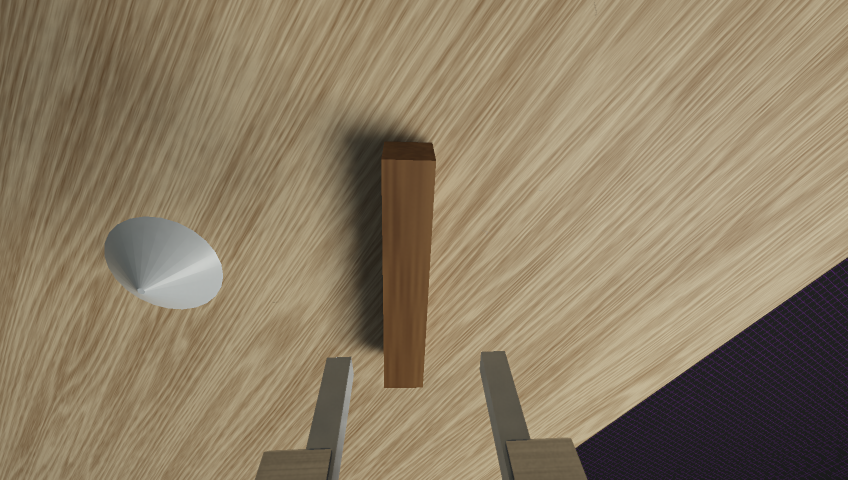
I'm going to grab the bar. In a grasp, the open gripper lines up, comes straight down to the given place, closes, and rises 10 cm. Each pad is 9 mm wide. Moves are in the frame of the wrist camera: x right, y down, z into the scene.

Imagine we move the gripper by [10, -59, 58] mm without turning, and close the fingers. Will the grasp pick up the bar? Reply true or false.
false
